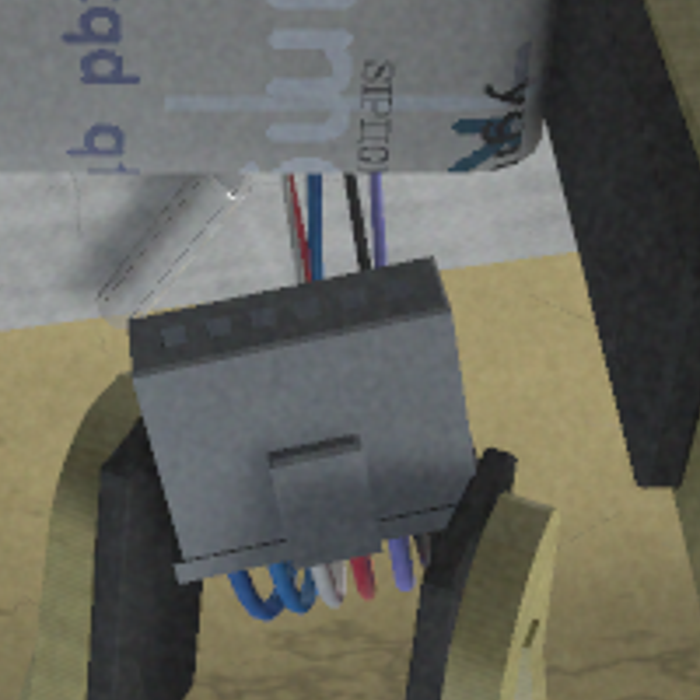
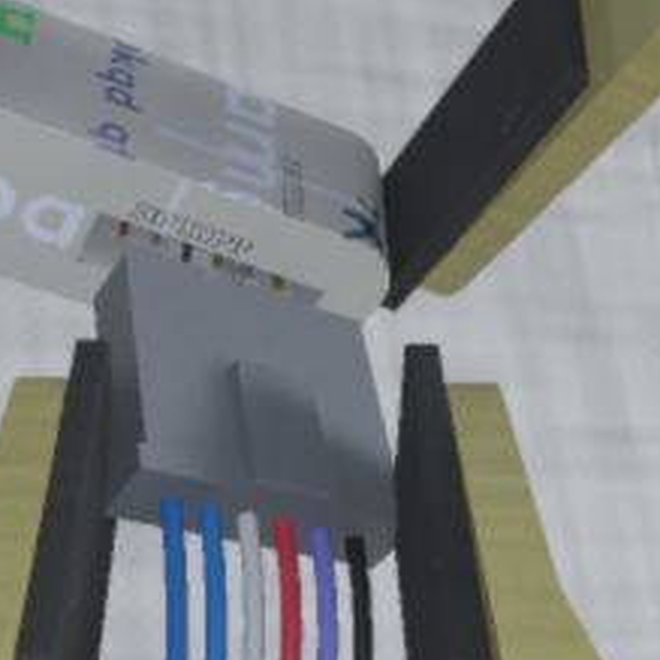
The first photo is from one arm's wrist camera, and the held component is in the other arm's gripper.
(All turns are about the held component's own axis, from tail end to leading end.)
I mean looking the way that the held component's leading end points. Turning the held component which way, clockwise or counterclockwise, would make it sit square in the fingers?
Counterclockwise

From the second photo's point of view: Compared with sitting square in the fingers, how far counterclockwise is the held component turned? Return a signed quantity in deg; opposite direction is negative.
-30

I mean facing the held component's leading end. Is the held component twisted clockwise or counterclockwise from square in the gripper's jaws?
Counterclockwise
